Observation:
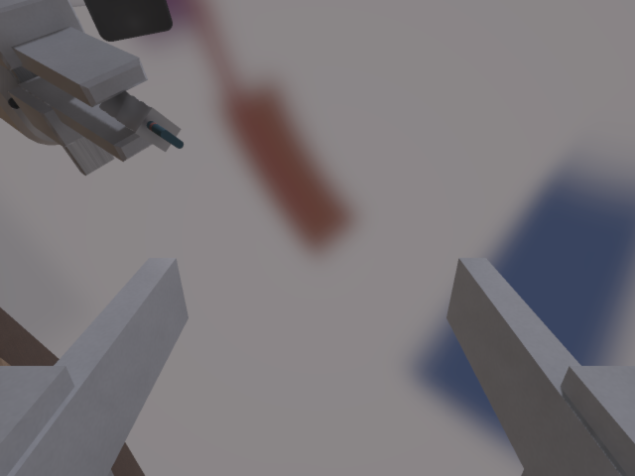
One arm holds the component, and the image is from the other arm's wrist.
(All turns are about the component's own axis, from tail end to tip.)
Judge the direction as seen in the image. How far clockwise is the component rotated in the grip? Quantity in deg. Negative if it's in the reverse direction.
-30
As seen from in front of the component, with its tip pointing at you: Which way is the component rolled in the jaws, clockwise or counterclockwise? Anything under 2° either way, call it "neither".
counterclockwise
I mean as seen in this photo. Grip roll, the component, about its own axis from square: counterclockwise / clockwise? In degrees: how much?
counterclockwise, 30°
